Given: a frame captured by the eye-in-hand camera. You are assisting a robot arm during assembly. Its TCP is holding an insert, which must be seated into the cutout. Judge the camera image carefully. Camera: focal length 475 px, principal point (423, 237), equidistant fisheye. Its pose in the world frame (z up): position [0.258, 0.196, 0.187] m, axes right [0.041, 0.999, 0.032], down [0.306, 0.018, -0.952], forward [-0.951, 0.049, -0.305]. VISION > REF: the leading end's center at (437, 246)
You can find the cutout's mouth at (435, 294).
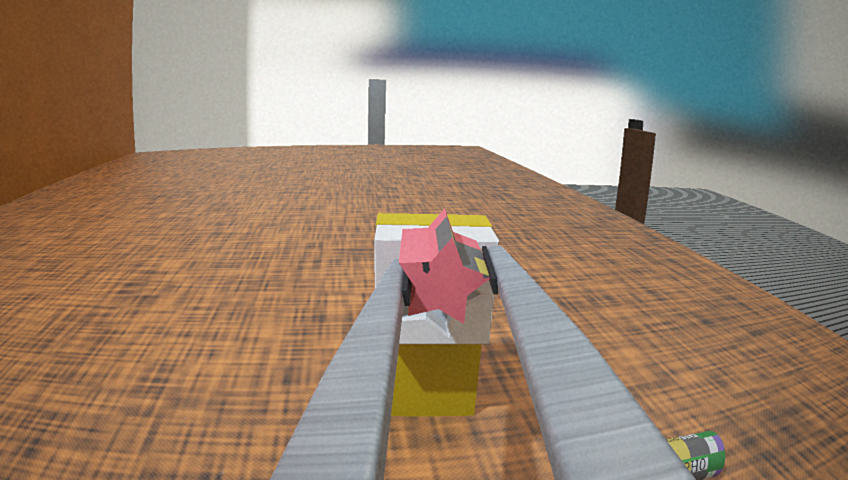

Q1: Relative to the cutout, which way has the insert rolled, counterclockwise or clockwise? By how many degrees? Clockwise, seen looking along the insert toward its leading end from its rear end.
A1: Counterclockwise, 10 degrees

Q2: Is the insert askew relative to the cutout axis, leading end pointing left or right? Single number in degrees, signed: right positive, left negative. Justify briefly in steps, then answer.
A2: Leading end at (437, 246)
30 mm back along its center line: (442, 276)
If it were straight, that would be at (444, 279)
The difference has a component of 2.0 px left
At about 3.46 px/mm, that's 2.0 / 3.46 = 0.6 mm
Its rear end leans asin(0.6 / 30) = 1° that way, so its leading end points right
Answer: 1

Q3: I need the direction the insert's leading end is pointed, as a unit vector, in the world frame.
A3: [-1.00, 0.03, -0.03]

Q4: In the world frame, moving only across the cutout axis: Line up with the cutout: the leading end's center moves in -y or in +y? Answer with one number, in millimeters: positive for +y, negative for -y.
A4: 0.0

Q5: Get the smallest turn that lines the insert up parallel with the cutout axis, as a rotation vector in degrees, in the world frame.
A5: [0, 2, 1]

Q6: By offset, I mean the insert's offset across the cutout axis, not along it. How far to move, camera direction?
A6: 19.0 mm away from the camera.

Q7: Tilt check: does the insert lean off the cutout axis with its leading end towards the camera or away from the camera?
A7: Away

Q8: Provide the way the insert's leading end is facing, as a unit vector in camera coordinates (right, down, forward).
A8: [-0.02, -0.28, 0.96]

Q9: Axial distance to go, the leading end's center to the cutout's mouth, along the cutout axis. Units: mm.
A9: 1.7 mm

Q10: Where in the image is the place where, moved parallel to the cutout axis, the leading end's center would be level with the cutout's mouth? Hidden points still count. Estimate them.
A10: (437, 244)
